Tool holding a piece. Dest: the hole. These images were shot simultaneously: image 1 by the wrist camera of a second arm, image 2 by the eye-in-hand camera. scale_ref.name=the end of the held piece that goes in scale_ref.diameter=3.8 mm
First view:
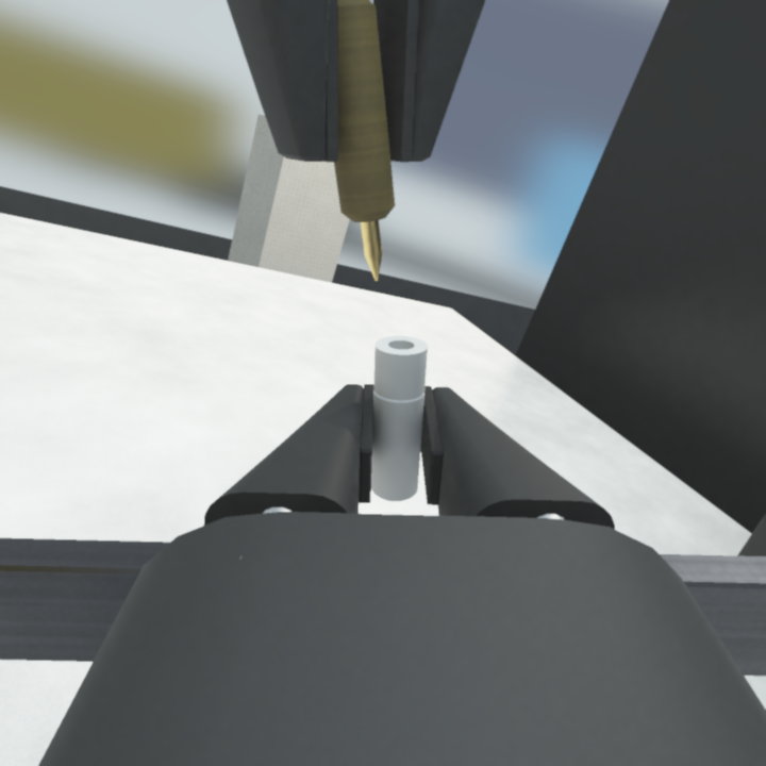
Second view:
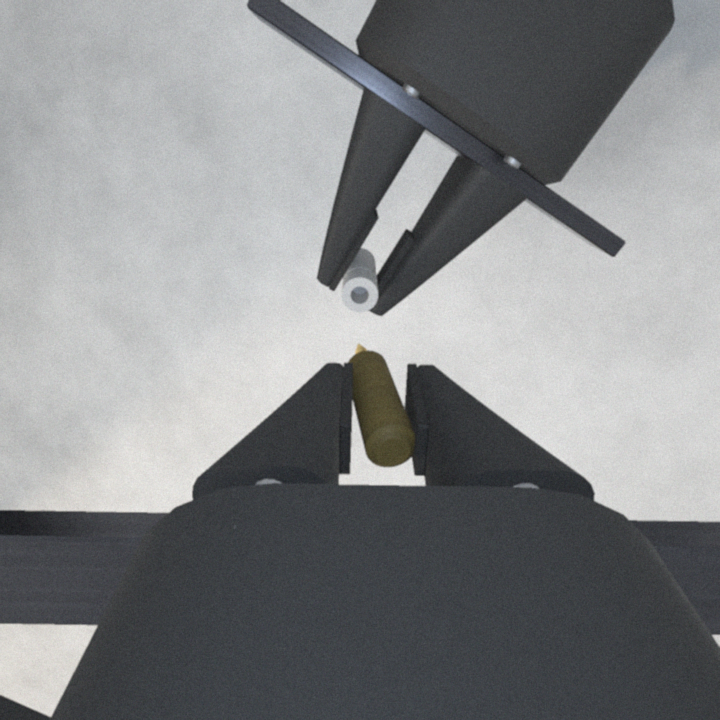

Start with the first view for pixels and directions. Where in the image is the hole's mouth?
(401, 344)
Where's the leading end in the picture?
(376, 280)
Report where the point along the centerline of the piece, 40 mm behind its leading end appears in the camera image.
(351, 73)
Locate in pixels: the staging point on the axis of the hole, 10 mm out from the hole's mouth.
(403, 299)
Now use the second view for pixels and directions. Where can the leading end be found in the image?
(358, 344)
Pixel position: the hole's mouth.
(359, 295)
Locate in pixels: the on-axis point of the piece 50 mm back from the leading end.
(391, 447)
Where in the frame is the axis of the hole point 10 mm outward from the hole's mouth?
(359, 306)
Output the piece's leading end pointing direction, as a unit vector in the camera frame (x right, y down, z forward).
[-0.14, -0.46, 0.87]
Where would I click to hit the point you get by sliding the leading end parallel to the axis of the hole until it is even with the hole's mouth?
(358, 329)
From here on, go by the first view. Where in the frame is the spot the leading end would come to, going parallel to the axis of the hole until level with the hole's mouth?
(375, 328)
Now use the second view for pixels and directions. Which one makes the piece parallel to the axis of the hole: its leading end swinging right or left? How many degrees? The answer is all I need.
Right, 8°
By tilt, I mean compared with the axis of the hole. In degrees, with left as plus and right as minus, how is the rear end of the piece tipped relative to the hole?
-8°
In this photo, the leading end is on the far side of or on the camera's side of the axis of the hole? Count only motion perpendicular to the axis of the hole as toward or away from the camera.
Far side
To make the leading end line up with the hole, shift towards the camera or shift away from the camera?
Towards
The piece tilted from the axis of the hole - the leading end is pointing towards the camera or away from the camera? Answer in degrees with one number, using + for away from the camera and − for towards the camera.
-2
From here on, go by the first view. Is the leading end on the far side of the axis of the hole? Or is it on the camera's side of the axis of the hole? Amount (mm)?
Far side, 9.7 mm
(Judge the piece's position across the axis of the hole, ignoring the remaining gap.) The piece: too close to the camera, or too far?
Too far
